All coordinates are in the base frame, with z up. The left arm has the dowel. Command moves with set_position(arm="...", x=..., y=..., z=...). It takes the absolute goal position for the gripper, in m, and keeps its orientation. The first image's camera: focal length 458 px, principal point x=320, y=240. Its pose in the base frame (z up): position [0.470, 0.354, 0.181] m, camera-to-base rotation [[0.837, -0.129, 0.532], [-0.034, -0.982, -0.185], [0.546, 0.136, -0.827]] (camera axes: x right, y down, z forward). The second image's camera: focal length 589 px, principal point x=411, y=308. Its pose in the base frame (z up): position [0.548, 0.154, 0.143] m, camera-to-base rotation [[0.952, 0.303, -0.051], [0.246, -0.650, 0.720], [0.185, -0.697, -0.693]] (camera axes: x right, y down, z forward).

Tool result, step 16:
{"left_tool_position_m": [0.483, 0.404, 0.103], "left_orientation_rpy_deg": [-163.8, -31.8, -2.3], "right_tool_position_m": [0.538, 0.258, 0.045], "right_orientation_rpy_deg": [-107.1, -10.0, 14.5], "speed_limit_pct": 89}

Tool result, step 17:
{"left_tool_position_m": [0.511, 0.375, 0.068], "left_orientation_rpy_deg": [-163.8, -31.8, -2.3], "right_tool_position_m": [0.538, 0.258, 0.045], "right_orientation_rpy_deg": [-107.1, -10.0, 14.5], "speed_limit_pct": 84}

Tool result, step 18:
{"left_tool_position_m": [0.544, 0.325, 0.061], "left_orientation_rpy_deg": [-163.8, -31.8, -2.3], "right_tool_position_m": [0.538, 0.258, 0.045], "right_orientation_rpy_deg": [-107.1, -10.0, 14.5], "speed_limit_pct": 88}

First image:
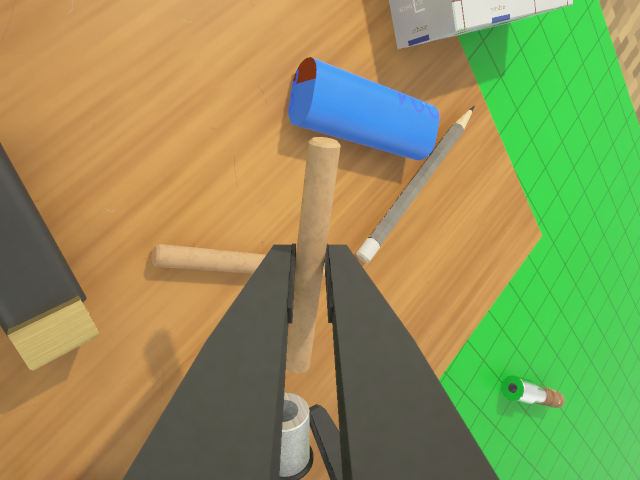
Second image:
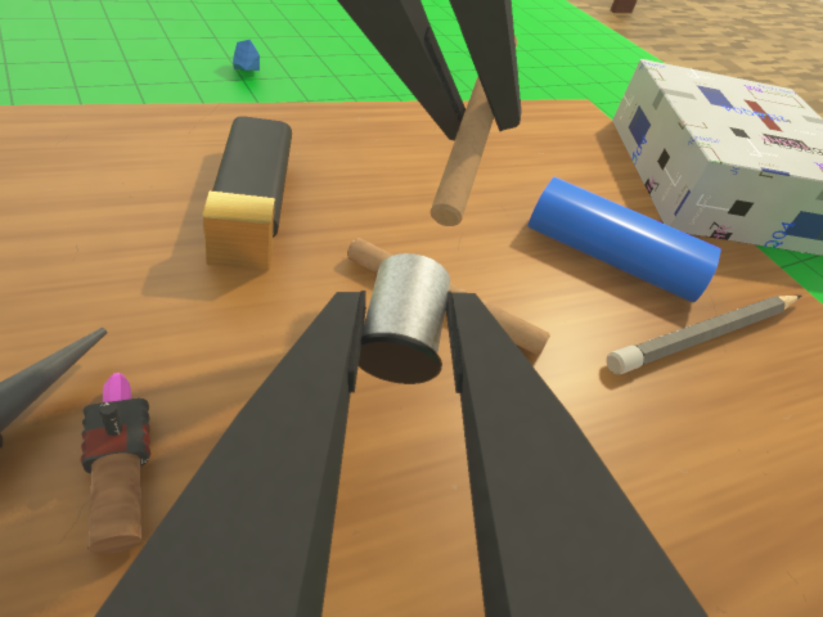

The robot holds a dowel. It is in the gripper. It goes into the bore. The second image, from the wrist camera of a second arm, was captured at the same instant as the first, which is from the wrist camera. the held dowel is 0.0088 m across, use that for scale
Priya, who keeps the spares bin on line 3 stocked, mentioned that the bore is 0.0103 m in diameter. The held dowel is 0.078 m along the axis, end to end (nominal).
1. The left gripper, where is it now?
[0.544, 0.325, 0.061]
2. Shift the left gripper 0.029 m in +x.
set_position(arm="left", x=0.573, y=0.325, z=0.061)
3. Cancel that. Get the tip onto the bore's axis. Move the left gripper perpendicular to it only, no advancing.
set_position(arm="left", x=0.539, y=0.325, z=0.059)
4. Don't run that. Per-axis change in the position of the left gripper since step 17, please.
[0.033, -0.050, -0.007]
